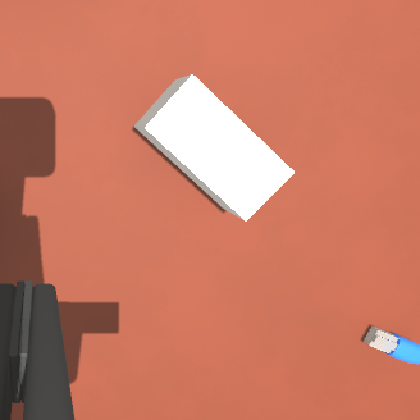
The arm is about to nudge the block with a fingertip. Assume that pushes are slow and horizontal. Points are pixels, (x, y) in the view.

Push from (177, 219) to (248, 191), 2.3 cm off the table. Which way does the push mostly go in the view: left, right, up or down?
right

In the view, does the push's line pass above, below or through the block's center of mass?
Below it

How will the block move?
It slides, and turns counterclockwise by about 30° (seen from above).
